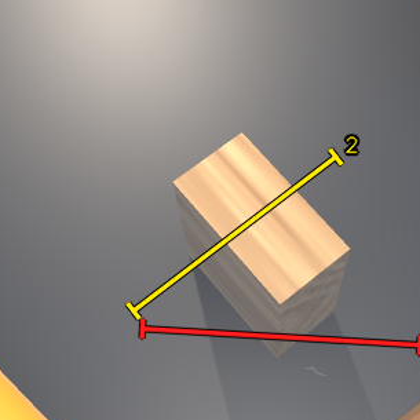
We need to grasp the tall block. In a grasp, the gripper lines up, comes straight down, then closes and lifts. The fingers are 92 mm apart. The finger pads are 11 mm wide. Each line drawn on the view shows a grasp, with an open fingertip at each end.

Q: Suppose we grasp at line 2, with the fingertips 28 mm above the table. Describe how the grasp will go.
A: It's held firmly, and lifts cleanly.
